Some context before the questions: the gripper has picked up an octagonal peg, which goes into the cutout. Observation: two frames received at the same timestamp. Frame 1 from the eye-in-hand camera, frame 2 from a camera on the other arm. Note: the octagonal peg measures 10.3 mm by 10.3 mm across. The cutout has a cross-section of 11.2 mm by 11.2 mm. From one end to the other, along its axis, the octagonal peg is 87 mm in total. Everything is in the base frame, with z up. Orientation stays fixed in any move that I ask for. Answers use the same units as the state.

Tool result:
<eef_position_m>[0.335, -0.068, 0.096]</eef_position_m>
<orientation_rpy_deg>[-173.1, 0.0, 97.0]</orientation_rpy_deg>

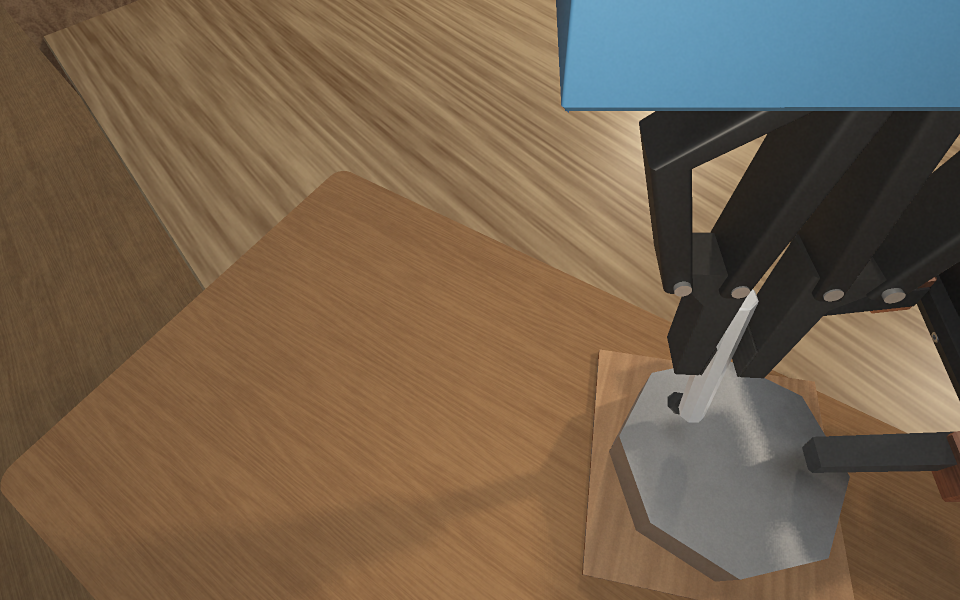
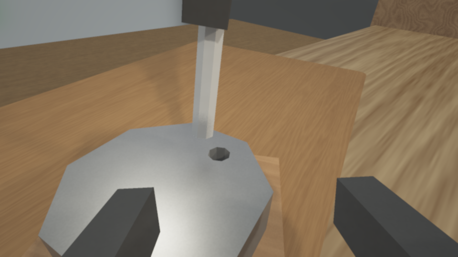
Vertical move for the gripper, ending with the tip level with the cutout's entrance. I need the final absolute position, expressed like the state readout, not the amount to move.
[0.335, -0.068, 0.084]
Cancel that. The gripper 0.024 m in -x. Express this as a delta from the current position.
[-0.024, 0.000, 0.000]
